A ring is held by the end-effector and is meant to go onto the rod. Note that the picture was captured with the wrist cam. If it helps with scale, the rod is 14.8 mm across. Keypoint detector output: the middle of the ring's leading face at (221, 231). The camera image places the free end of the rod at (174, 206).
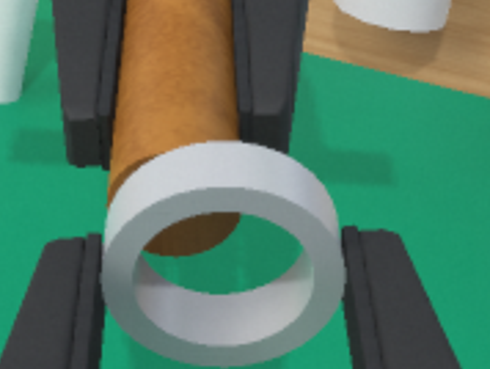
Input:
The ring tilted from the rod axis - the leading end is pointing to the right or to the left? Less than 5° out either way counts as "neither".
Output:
neither
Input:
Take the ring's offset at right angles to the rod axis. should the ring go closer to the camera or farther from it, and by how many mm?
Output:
closer to the camera, 1.3 mm
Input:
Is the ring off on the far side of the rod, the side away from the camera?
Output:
Yes
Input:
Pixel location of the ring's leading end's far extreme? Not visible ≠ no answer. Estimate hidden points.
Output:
(220, 314)
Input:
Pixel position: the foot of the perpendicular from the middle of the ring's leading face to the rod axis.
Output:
(174, 222)
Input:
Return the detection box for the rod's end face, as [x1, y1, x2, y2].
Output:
[106, 152, 242, 256]
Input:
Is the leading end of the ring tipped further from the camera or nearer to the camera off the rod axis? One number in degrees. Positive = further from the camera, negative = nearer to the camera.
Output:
0
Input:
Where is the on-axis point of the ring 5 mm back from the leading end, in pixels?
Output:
(222, 265)
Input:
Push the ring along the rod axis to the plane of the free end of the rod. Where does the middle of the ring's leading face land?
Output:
(221, 215)
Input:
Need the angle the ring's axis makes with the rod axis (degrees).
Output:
0°
